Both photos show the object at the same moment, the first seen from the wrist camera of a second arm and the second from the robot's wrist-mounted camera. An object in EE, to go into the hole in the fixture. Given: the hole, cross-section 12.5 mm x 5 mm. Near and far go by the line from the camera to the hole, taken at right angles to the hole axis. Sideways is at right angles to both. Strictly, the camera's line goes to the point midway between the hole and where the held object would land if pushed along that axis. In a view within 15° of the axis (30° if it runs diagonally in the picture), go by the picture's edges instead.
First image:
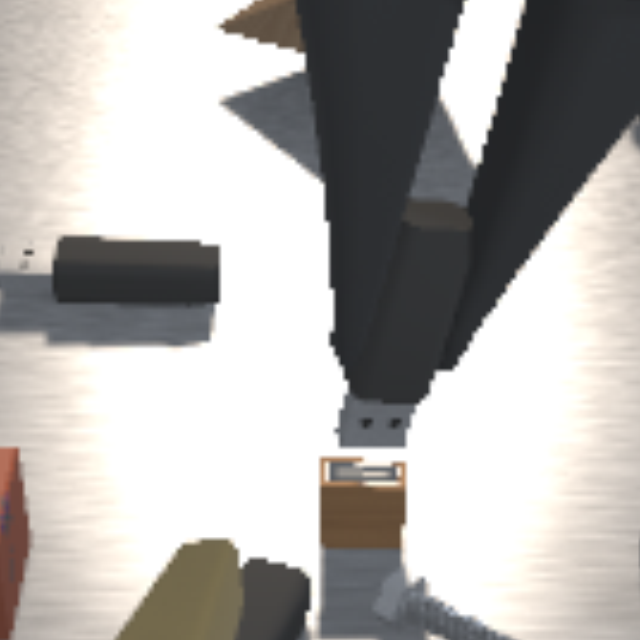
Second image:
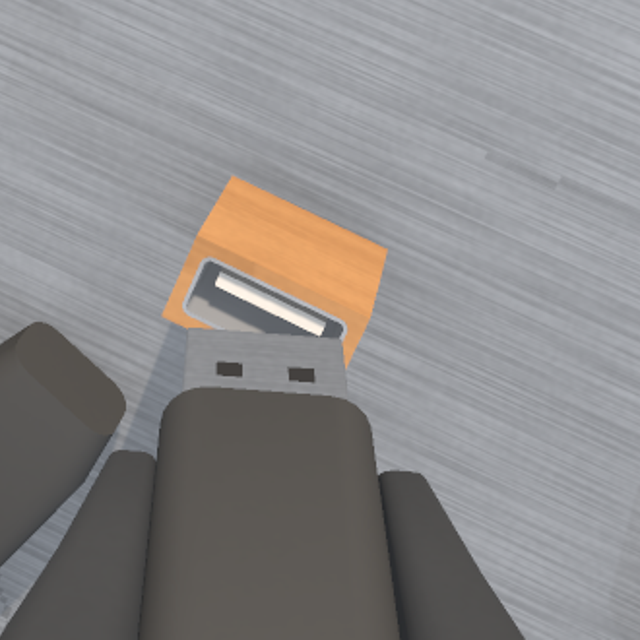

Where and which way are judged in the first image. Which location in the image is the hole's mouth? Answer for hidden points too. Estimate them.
(362, 472)
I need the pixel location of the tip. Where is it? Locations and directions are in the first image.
(369, 440)
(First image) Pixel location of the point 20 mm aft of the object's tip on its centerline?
(396, 347)
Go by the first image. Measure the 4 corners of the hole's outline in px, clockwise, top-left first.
(328, 462), (398, 464), (397, 482), (326, 480)
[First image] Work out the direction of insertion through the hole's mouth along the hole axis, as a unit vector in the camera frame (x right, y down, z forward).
[-0.07, 0.76, 0.64]
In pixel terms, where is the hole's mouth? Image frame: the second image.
(264, 317)
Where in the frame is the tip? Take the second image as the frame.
(262, 357)
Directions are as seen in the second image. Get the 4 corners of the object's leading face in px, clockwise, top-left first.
(187, 325), (342, 337), (336, 388), (182, 377)
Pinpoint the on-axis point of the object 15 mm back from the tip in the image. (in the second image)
(263, 478)
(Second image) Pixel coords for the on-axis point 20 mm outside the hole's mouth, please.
(211, 444)
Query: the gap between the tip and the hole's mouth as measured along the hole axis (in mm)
7 mm
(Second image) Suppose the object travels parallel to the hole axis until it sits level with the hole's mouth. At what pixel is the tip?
(277, 318)
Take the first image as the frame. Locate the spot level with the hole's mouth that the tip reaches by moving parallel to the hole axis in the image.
(368, 471)
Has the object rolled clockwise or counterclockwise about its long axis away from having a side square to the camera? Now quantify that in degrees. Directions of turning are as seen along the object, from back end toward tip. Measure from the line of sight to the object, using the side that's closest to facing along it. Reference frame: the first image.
counterclockwise, 26°
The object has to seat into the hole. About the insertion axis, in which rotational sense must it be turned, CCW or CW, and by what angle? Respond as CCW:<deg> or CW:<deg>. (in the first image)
CW:17
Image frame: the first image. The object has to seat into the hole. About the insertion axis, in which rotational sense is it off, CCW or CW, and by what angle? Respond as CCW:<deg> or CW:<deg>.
CCW:17
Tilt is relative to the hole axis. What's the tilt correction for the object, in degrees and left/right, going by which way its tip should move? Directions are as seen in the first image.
12° right
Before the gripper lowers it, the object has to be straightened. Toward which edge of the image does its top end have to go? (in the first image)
Left
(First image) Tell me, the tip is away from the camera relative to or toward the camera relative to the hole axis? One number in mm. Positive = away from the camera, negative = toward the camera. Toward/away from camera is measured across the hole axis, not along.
0
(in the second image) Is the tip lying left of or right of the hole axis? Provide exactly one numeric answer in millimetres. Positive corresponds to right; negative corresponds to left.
1
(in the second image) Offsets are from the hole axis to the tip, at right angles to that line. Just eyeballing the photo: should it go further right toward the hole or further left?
It should go further left.
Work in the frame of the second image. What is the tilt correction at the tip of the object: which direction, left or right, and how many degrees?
Right, 12°
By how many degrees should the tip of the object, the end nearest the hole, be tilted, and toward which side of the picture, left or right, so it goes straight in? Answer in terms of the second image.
12° to the right
